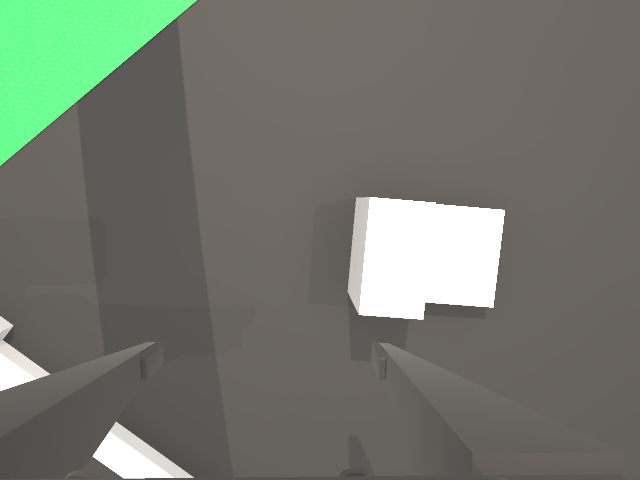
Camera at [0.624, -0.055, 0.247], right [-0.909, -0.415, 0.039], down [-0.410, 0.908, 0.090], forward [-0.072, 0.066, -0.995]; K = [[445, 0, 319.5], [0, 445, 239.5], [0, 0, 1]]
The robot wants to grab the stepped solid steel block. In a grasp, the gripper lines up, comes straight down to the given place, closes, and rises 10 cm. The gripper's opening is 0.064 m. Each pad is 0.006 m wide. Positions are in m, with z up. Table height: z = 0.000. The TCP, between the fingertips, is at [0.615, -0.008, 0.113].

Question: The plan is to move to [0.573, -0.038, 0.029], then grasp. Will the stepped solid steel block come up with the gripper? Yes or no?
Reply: Yes

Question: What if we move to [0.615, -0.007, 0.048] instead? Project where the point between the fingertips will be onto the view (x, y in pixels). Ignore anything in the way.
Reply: [278, 305]

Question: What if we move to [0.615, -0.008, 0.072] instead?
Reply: [276, 316]

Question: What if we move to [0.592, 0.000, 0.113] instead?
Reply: [323, 401]

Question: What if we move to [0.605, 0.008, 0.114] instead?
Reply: [275, 411]

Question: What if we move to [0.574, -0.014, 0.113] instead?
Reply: [393, 386]

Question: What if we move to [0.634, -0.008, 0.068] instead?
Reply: [233, 295]

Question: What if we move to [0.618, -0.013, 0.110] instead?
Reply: [266, 329]
